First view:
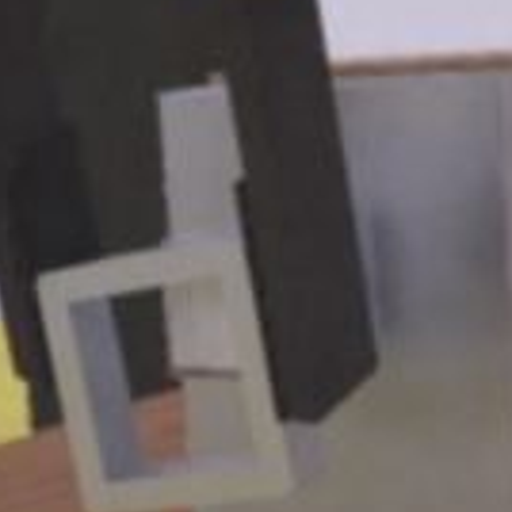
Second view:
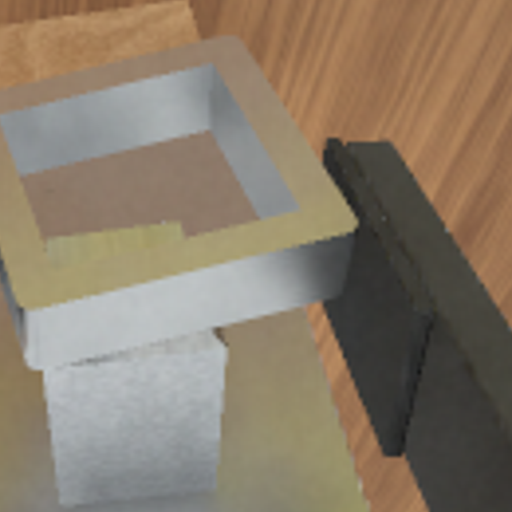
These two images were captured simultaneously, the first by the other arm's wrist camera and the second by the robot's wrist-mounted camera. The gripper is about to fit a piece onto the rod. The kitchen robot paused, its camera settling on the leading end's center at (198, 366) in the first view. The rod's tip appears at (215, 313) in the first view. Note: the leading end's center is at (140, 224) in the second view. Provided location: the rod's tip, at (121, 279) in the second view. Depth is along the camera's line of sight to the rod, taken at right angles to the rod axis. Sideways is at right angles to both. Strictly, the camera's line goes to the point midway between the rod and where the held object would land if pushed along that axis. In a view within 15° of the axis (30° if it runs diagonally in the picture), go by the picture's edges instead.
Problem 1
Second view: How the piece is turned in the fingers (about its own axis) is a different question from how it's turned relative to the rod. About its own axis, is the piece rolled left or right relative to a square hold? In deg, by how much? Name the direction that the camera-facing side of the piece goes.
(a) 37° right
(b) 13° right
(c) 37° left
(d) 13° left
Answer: b
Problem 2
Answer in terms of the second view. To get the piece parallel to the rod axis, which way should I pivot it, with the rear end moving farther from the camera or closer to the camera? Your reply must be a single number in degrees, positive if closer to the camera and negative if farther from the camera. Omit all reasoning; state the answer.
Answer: 0
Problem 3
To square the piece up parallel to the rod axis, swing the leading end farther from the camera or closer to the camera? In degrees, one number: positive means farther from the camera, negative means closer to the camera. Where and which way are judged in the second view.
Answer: 0
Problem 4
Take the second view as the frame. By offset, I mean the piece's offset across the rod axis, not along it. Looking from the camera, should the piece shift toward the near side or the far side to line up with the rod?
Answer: Near side
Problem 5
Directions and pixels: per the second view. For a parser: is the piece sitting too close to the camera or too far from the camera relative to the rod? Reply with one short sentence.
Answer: It is too far from the camera.
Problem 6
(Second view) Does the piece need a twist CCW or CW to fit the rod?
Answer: It needs a 9° twist CW.
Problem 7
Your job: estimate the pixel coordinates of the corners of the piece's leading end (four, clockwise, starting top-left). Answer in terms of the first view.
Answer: (75, 264), (276, 225), (331, 475), (125, 500)
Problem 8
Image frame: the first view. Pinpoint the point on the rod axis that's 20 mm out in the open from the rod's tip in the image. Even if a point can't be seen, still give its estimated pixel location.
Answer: (135, 340)
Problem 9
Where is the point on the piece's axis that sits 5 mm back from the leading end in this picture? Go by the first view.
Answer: (179, 374)
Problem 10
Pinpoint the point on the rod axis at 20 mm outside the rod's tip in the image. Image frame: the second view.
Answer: (115, 137)
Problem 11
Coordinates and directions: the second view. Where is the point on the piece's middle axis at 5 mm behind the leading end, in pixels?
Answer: (139, 192)
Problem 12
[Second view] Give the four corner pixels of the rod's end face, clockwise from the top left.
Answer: (45, 238), (179, 221), (204, 323), (58, 341)
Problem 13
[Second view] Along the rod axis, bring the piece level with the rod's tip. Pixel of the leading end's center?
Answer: (140, 227)
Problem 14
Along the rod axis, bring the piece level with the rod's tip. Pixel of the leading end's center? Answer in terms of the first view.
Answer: (200, 365)
